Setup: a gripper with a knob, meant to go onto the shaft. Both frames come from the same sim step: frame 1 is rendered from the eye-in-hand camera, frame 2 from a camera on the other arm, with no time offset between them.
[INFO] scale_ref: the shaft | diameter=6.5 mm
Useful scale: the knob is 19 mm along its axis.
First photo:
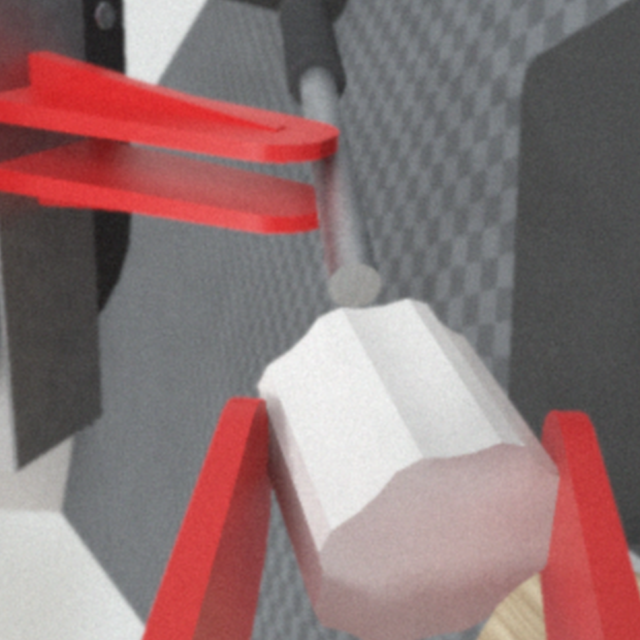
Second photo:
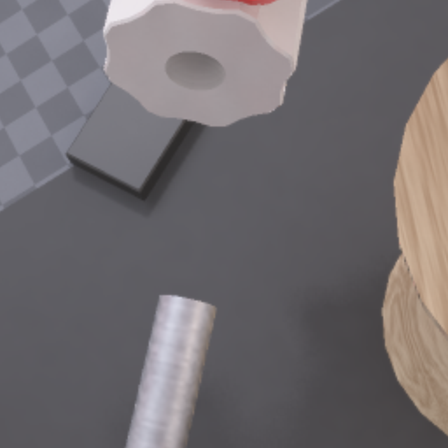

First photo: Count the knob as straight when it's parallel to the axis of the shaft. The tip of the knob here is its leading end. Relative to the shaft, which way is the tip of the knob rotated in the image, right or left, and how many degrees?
Left, 12 degrees

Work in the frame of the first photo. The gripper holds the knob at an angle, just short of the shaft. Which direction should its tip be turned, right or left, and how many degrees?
Right, 12 degrees

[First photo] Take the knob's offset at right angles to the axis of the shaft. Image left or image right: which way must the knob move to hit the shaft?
Image right

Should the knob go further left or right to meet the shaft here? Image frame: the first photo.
right

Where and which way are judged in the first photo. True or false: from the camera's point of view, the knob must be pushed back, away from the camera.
True

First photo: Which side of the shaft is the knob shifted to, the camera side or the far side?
The camera side, 5.2 mm.

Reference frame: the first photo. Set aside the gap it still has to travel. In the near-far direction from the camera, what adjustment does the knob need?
Move it farther from the camera.
